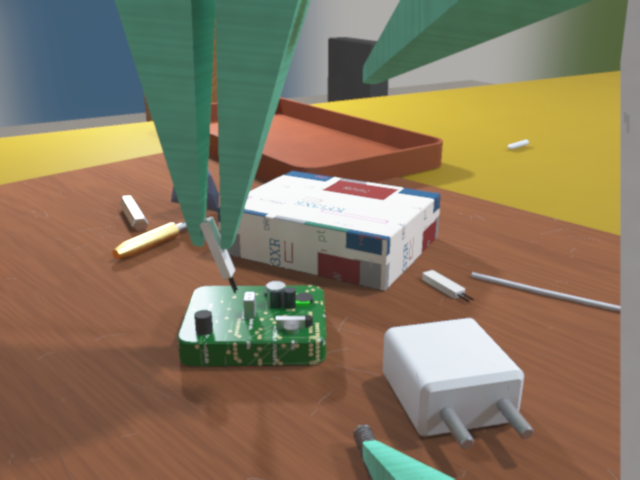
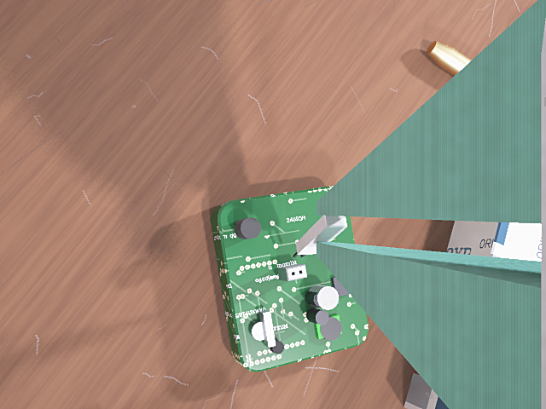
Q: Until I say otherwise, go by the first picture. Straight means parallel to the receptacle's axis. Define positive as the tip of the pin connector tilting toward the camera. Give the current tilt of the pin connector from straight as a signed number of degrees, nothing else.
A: 3

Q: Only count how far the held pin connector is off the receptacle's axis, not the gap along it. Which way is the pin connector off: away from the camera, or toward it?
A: away

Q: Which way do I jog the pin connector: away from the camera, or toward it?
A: toward

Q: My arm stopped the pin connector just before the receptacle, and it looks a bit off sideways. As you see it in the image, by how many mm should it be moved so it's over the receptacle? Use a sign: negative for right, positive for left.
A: -5.0 mm

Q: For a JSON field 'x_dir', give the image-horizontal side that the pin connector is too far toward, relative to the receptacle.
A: left

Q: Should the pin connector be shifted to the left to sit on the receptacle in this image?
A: No

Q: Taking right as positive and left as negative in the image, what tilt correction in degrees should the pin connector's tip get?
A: -18°
